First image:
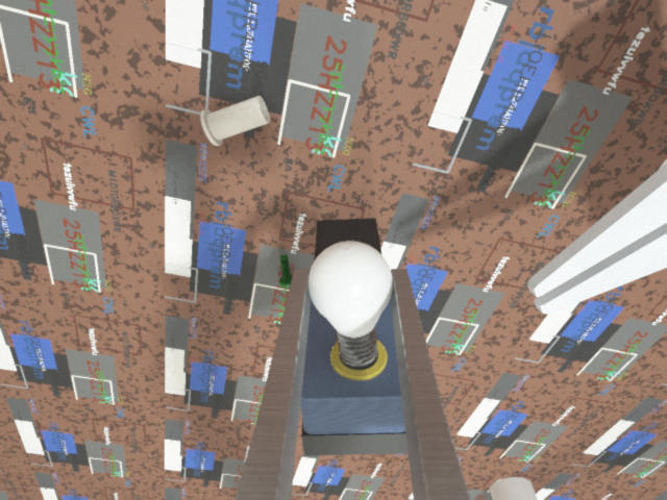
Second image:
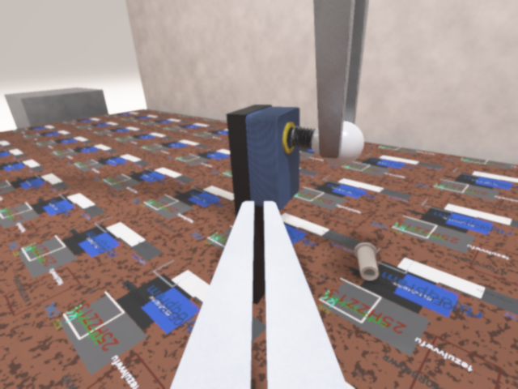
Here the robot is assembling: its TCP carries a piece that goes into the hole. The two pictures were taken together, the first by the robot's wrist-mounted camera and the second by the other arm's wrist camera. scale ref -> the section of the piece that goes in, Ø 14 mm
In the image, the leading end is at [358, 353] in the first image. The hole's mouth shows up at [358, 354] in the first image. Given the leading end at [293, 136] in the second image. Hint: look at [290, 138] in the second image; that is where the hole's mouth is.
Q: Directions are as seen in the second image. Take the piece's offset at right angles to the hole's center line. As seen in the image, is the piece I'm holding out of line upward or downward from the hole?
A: upward
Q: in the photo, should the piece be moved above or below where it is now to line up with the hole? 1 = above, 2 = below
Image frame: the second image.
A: 2
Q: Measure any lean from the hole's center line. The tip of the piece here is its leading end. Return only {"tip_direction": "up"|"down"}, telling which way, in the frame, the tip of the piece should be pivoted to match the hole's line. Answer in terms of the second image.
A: {"tip_direction": "down"}
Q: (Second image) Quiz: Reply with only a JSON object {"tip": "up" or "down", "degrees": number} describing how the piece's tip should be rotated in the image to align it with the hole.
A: {"tip": "down", "degrees": 5}
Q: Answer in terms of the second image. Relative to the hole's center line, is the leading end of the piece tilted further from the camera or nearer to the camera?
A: Nearer
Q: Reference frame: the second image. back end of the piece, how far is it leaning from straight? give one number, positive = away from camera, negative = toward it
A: +6°
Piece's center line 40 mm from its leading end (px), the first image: [347, 257]
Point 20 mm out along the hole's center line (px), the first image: [358, 314]
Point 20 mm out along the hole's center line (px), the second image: [320, 140]
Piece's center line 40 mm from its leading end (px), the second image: [356, 146]
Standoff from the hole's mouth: 2.0 mm
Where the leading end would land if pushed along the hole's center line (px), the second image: [290, 136]
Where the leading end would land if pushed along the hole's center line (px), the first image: [358, 356]
